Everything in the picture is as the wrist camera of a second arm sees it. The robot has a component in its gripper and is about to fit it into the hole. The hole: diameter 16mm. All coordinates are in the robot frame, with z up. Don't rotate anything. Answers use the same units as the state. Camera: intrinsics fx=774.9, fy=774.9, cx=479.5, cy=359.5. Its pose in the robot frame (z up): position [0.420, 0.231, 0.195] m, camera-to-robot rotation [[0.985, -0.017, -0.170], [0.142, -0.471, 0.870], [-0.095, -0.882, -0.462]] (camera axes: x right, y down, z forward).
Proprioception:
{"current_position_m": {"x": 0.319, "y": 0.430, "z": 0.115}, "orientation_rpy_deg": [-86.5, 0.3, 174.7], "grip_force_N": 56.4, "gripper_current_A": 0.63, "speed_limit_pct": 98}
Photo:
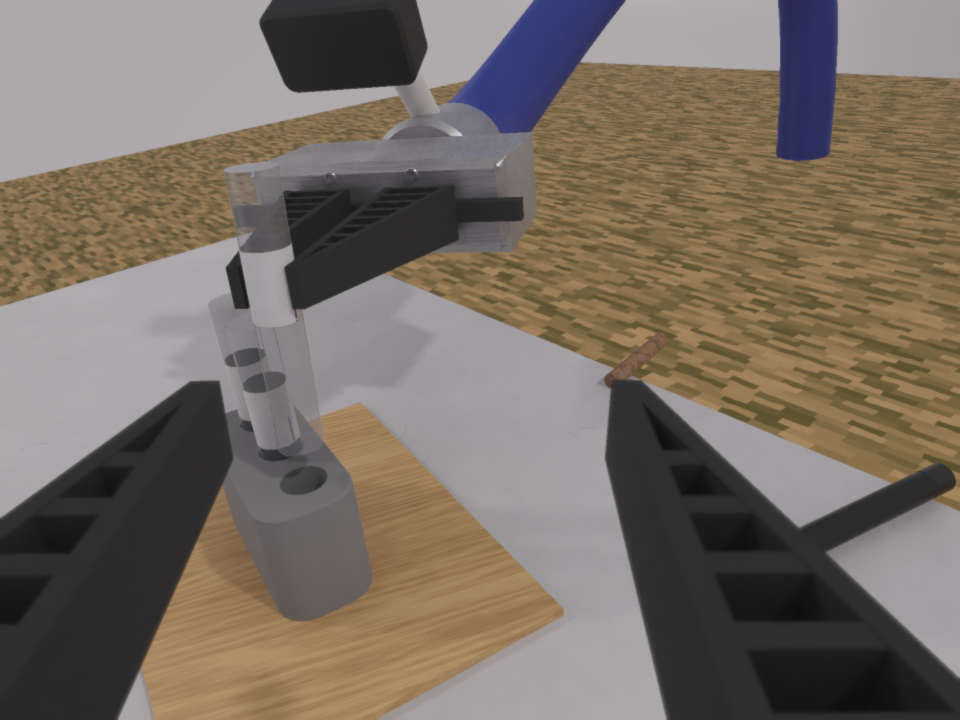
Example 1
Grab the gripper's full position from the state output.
{"x": 0.319, "y": 0.430, "z": 0.115}
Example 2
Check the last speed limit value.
98%
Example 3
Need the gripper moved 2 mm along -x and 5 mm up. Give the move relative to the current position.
{"x": -0.002, "y": 0.000, "z": 0.005}
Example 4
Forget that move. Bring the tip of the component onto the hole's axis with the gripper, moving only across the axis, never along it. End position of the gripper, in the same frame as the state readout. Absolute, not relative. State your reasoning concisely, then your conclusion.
Now at {"x": 0.319, "y": 0.430, "z": 0.115}
Move by {"x": -0.001, "y": -0.002, "z": 0.000}
x: 0.319 - 0.001 = 0.318
y: 0.430 - 0.002 = 0.428
z: 0.115 + 0.000 = 0.115
Final answer: {"x": 0.318, "y": 0.428, "z": 0.115}
